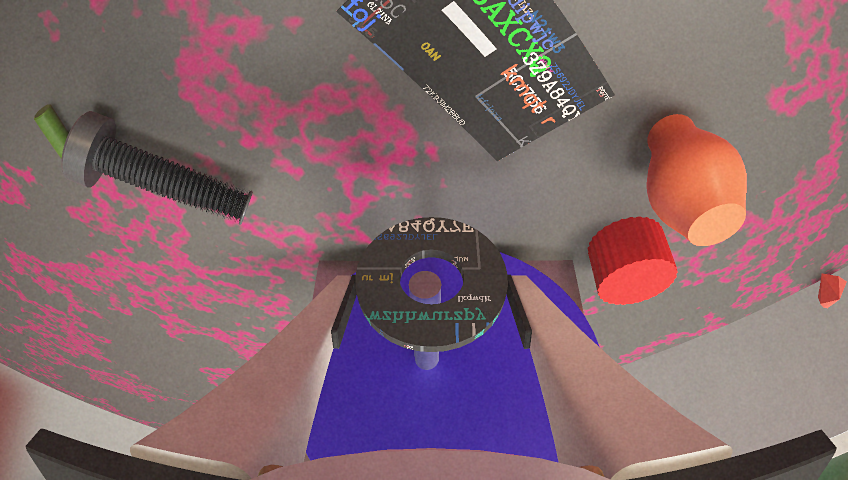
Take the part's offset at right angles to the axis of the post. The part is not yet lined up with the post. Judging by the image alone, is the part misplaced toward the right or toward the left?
Toward the right

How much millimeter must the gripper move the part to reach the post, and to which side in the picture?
2.0 mm to the left

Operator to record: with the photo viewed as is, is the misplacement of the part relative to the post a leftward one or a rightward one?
Rightward
